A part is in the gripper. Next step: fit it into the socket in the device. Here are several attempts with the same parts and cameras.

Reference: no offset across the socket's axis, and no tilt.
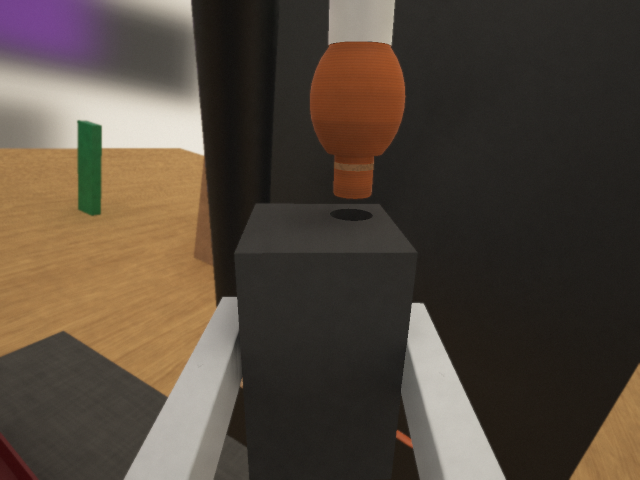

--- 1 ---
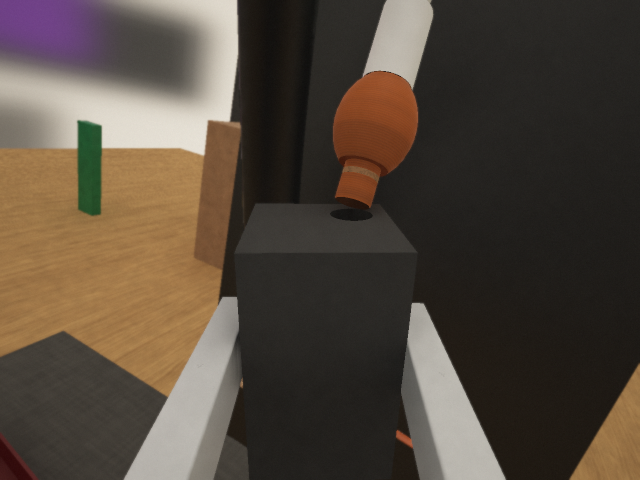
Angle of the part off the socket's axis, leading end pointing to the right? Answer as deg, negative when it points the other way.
-13

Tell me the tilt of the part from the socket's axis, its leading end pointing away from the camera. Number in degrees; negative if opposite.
-29

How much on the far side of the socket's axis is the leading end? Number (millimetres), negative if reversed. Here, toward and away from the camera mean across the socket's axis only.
2

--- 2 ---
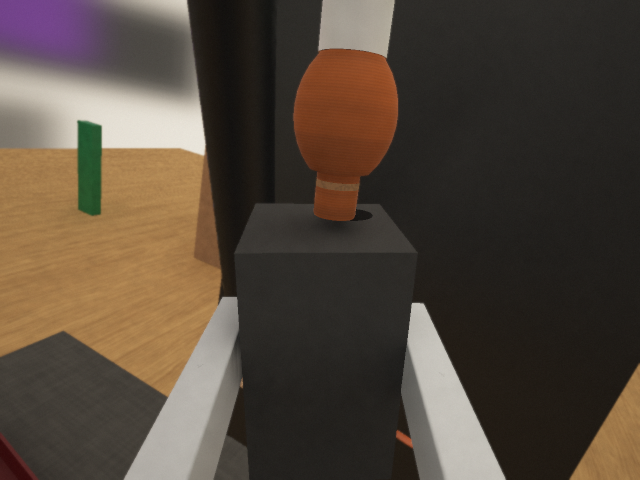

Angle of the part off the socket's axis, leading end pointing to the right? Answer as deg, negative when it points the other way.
-4

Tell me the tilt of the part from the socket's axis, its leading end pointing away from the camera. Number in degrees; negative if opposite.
-3

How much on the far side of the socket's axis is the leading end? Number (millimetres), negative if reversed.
-10

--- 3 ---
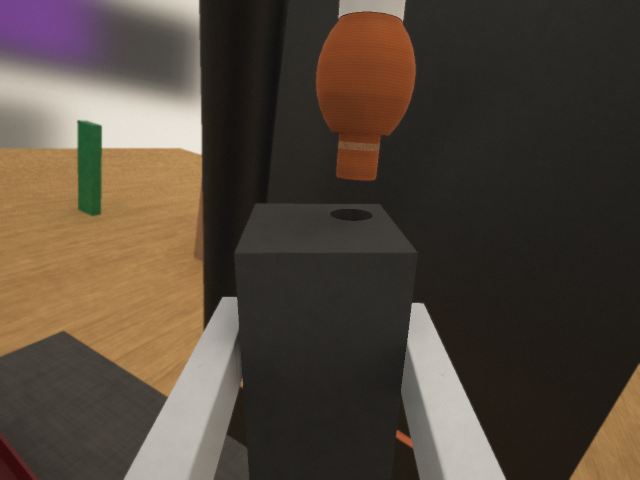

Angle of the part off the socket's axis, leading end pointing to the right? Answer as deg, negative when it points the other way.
-2

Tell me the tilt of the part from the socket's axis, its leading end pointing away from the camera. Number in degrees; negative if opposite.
-5

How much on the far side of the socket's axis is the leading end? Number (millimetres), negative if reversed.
-3

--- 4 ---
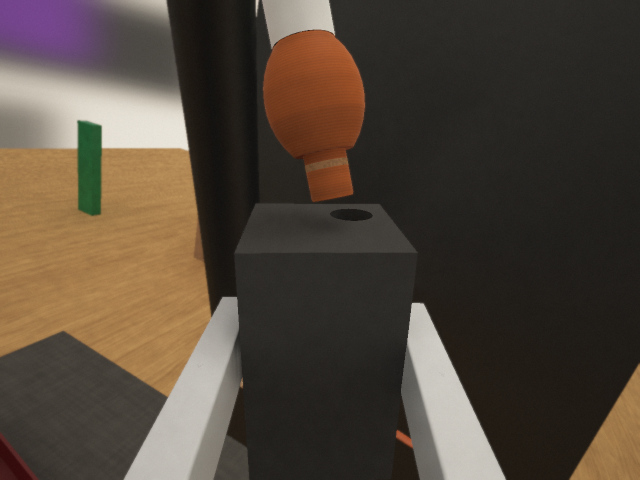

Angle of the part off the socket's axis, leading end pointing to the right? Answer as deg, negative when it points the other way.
13

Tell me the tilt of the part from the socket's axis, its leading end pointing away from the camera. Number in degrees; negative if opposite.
-12

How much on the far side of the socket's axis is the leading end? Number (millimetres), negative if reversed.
-9

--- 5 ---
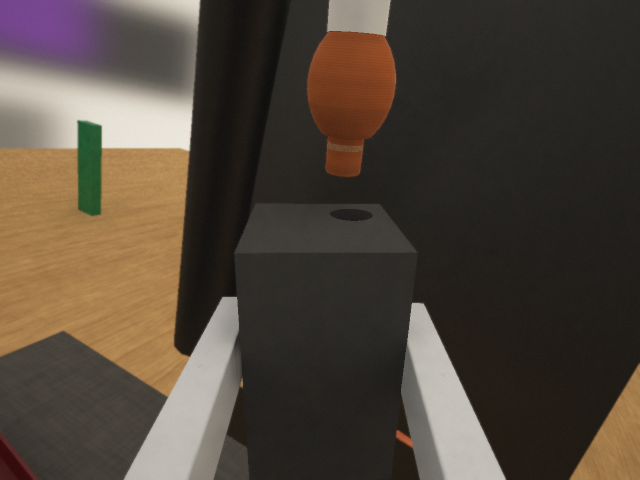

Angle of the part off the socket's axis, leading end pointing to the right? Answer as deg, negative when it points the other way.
-3

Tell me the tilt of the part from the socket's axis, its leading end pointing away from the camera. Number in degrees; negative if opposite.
6

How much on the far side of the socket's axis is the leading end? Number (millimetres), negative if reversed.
10

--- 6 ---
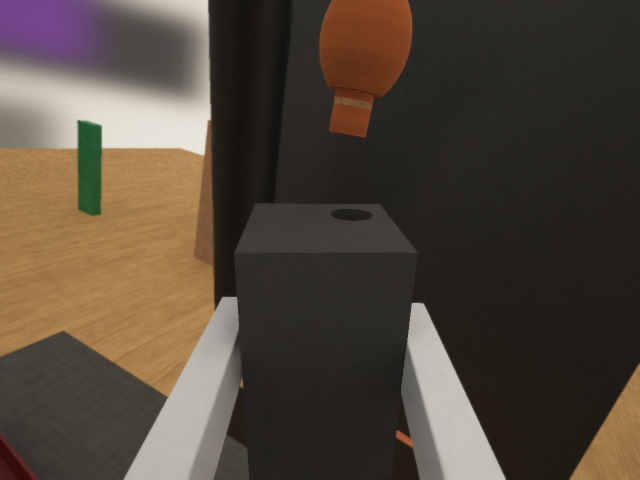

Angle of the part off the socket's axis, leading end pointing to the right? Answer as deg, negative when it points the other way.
-9

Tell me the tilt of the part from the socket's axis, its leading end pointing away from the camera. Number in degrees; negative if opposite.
-4

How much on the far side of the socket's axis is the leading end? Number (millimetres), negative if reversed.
7

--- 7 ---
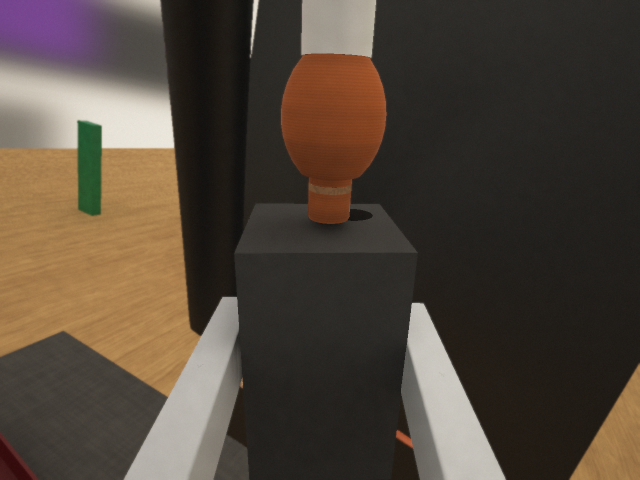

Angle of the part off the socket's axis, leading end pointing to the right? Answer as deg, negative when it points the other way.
-1

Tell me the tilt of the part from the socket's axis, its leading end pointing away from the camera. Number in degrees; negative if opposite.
2

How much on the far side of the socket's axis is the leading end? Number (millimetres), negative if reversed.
-9
